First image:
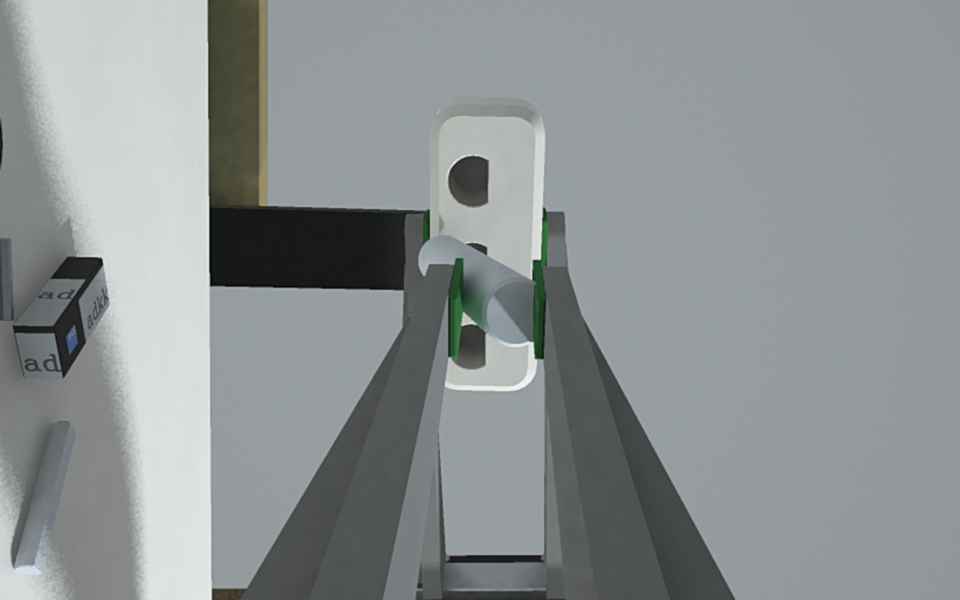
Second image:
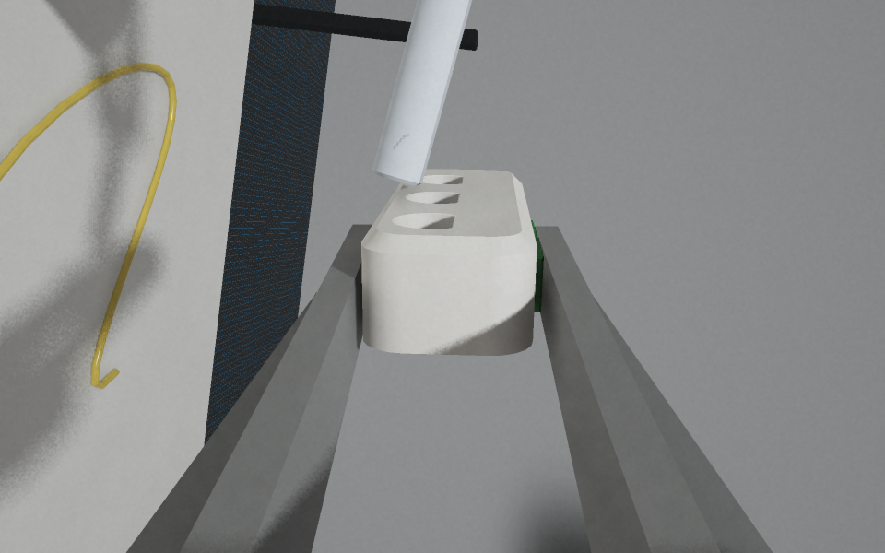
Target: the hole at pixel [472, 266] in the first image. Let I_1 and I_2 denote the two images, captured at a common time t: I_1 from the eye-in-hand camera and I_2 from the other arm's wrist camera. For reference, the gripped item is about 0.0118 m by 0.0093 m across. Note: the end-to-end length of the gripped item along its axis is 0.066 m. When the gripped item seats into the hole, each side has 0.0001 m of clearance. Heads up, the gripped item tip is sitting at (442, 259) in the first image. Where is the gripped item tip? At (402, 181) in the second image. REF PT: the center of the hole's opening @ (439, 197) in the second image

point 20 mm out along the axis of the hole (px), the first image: (469, 293)
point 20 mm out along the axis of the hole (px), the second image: (440, 85)
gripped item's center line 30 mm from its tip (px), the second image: (445, 21)
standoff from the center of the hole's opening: 2.4 mm
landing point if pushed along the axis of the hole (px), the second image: (402, 194)
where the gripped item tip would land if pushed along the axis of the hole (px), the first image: (443, 256)

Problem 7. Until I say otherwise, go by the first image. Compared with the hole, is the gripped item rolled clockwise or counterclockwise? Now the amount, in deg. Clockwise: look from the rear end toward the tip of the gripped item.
0 degrees

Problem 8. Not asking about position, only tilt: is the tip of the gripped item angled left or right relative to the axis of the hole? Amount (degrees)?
left, 13 degrees

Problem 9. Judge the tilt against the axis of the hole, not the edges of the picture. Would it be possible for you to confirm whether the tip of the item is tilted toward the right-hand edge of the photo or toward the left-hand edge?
It is tilted toward the left-hand edge.

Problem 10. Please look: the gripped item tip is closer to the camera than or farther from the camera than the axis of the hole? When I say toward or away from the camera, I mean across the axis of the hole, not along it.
closer

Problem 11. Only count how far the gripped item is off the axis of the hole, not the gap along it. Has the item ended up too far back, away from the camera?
No

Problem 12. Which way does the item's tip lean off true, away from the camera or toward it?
Away

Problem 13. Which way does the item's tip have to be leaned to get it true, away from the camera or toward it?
Toward

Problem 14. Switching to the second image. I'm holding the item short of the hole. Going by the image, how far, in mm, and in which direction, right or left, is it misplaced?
6.8 mm, left
